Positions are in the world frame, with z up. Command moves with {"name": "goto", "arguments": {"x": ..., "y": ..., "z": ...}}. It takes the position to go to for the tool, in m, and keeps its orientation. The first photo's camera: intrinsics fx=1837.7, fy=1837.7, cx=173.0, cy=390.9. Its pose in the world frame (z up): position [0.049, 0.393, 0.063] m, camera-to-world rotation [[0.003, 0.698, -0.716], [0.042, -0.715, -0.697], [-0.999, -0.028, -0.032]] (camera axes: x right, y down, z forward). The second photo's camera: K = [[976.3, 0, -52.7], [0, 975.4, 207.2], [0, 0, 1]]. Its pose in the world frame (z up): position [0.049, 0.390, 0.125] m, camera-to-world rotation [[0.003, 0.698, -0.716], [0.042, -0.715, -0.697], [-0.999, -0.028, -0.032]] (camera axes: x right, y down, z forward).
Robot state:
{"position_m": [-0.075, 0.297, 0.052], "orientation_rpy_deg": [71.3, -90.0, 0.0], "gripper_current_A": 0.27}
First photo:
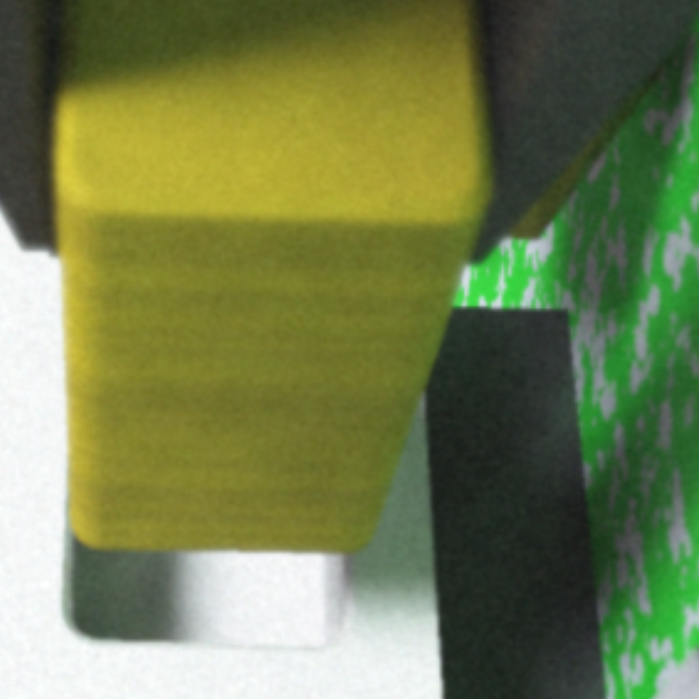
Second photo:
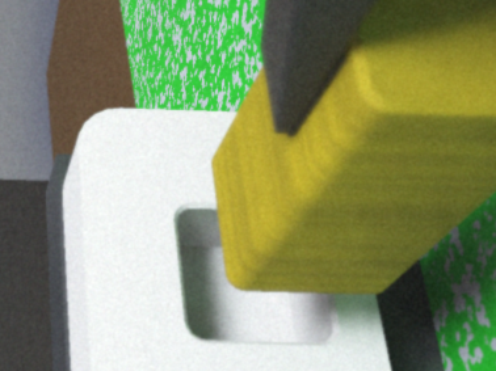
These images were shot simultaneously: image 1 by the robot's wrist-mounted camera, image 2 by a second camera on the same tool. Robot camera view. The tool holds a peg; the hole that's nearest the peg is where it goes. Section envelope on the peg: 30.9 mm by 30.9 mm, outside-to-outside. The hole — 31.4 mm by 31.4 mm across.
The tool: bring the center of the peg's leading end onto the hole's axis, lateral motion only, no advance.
{"name": "goto", "arguments": {"x": -0.075, "y": 0.297, "z": 0.052}}
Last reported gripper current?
0.27 A
